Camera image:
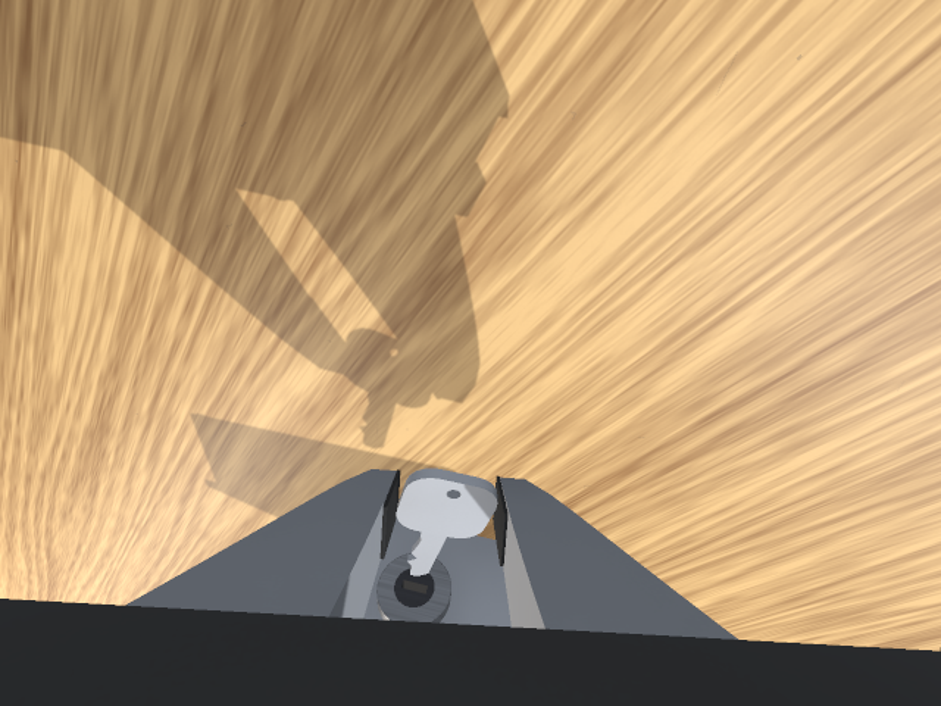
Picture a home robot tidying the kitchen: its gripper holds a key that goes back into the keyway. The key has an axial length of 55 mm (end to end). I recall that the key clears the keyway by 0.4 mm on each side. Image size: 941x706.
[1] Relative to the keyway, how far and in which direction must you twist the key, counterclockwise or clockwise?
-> Twist it 11° clockwise.

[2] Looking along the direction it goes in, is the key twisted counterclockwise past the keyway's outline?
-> Yes.

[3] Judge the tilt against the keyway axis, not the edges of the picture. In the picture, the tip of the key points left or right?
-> left

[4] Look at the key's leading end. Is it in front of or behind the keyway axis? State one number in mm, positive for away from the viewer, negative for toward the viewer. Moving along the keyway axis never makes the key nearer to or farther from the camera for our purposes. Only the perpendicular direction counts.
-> -0.7

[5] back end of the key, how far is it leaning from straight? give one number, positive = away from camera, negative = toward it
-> -4°

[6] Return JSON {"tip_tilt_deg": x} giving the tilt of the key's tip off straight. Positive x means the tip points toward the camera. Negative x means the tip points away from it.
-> {"tip_tilt_deg": -4}
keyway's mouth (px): [414, 586]
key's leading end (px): [414, 572]
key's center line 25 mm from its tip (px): [432, 534]
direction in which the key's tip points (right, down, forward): [-0.30, 0.75, 0.59]
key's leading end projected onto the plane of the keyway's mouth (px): [414, 588]
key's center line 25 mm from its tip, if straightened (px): [414, 529]
